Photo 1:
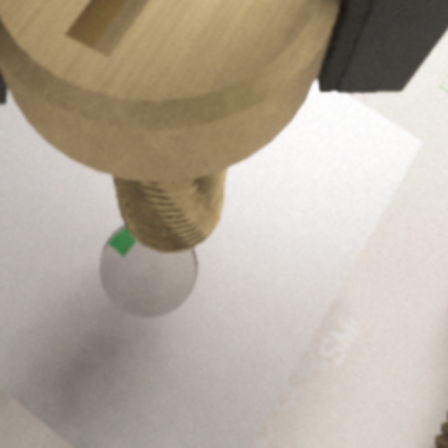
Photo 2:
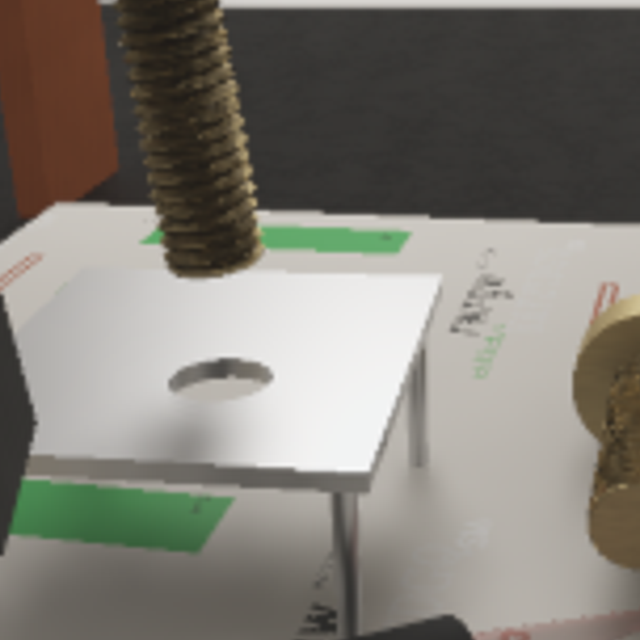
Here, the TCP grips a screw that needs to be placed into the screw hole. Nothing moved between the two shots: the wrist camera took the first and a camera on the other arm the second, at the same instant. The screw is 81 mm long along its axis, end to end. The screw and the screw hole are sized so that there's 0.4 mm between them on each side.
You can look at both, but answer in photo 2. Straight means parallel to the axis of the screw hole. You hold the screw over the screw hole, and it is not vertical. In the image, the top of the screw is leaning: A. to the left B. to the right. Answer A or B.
A

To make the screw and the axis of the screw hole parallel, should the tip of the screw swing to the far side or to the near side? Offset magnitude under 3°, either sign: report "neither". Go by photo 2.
neither

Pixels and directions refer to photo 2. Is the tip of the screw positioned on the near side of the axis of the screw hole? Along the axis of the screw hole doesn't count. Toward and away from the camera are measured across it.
No

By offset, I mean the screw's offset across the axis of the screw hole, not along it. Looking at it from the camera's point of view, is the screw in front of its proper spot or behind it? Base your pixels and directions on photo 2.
behind
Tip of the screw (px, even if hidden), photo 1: (171, 204)
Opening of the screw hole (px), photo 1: (148, 266)
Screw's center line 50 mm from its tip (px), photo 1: (164, 87)
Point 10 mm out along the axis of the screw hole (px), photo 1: (151, 254)
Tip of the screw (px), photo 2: (215, 261)
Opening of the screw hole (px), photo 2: (221, 379)
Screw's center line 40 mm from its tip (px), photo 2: (177, 56)
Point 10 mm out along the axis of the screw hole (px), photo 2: (216, 332)
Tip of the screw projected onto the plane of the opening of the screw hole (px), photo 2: (224, 364)
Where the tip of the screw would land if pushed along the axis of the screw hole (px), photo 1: (163, 235)
